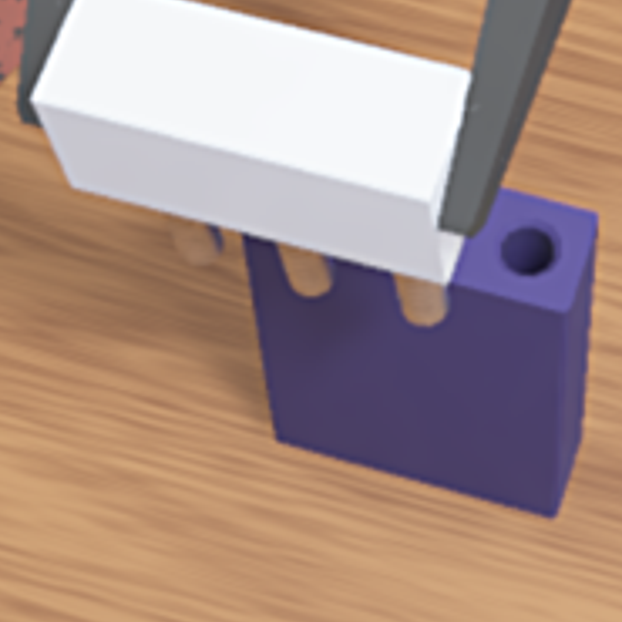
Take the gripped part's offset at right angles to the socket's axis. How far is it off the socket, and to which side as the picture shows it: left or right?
11 mm to the left
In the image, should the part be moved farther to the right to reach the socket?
Yes
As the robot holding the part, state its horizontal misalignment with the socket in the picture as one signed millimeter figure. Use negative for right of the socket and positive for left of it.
+11 mm
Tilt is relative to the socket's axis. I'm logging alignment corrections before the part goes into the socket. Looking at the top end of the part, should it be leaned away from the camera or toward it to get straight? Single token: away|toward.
away
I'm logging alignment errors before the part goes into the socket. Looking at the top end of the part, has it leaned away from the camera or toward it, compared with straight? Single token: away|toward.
toward
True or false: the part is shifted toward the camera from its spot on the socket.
True
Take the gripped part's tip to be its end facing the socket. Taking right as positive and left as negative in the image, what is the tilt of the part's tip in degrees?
4.7°
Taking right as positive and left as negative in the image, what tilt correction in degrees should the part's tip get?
-4.7°
